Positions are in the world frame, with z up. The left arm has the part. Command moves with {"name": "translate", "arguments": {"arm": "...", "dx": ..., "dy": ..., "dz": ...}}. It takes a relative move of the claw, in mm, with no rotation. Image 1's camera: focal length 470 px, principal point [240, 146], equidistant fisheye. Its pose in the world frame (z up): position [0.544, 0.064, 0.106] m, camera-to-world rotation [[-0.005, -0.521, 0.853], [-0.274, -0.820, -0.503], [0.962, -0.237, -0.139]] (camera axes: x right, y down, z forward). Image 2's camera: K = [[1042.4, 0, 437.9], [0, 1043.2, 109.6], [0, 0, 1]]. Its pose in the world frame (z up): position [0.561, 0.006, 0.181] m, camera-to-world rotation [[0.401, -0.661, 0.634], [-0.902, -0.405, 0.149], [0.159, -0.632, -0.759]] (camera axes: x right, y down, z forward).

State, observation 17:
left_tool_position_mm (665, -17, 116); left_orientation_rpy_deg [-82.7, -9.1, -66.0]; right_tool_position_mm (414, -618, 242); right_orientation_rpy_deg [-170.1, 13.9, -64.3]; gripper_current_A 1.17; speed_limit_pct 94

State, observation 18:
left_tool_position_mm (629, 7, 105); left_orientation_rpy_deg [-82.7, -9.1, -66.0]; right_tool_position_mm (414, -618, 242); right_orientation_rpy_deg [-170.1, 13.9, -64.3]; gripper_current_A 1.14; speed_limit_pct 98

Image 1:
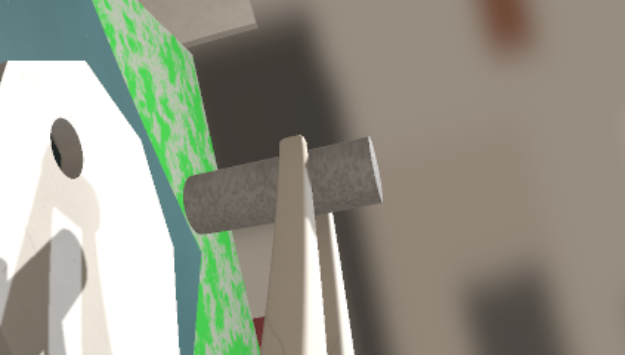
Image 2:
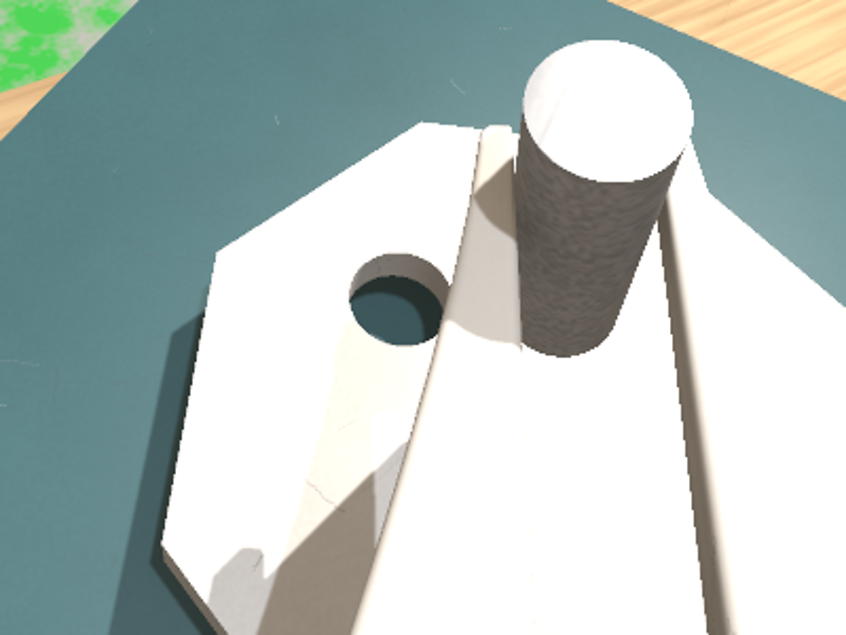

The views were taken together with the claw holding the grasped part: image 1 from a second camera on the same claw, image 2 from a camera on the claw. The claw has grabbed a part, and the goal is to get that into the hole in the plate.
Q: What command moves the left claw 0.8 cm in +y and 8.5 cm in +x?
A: {"name": "translate", "arguments": {"arm": "left", "dx": 85, "dy": 8, "dz": 0}}
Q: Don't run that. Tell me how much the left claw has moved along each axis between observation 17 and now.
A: (-36, 24, -11)
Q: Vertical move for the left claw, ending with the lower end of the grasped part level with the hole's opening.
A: {"name": "translate", "arguments": {"arm": "left", "dx": 0, "dy": 0, "dz": -27}}
